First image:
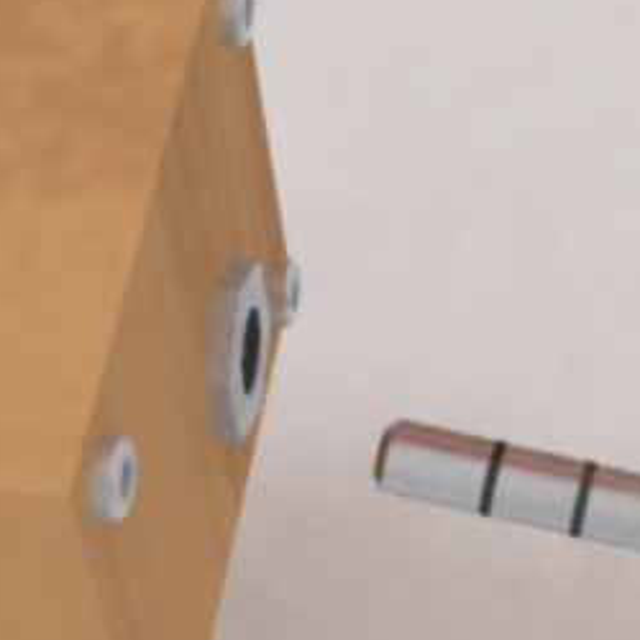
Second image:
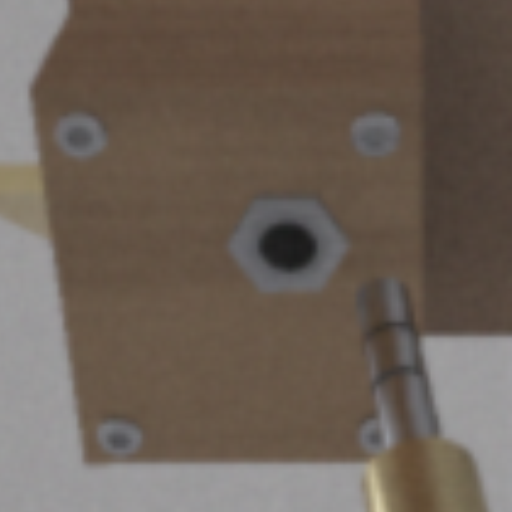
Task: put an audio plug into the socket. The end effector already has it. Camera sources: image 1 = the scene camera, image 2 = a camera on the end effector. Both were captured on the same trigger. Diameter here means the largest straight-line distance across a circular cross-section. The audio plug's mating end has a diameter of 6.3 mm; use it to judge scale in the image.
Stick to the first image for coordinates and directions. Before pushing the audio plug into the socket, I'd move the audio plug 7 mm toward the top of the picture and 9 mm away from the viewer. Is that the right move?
Not yet. That move goes the wrong way. Swing the audio plug's tail end 9° toward the top of the picture and 3° toward the viewer, pivoting on its leading end. Shift the audio plug 7 mm toward the top of the picture and 9 mm toward the viewer. Then push it straight in.
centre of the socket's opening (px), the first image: (250, 350)
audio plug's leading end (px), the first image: (380, 452)
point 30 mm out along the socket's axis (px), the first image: (629, 374)
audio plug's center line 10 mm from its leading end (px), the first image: (499, 479)
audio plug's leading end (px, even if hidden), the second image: (381, 293)
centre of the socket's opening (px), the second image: (288, 246)
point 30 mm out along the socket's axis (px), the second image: (270, 394)
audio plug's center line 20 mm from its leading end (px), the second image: (405, 411)
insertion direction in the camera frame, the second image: [-0.03, -0.51, 0.86]
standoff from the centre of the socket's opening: 9 mm
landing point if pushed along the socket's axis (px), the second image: (381, 252)
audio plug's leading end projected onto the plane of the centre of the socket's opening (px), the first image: (264, 444)
